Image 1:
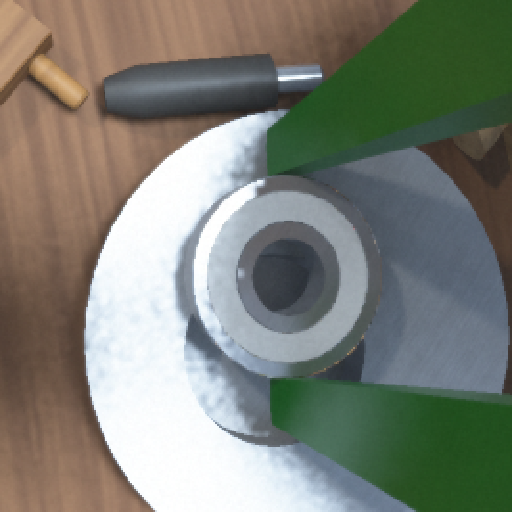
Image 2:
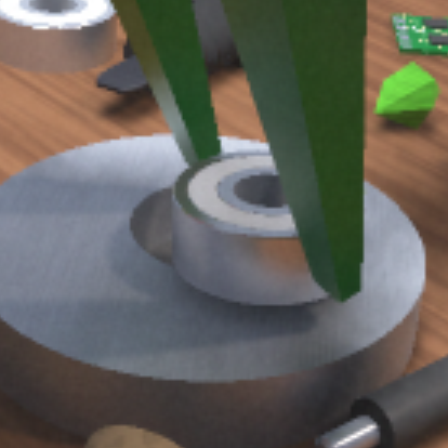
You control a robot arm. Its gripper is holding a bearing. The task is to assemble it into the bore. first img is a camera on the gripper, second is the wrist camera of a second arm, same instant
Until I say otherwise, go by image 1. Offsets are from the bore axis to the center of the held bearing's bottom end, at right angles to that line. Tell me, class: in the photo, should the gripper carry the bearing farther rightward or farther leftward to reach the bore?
It should carry it farther rightward.
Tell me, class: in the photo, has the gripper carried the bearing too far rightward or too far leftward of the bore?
It has carried it too far leftward.
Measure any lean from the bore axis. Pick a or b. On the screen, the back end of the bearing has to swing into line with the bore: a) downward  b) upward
b
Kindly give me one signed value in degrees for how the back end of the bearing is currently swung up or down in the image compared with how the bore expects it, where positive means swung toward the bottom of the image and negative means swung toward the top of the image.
+3°
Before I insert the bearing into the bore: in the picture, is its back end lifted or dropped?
Dropped
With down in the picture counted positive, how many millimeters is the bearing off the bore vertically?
-14 mm
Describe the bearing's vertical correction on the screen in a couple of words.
Move it down
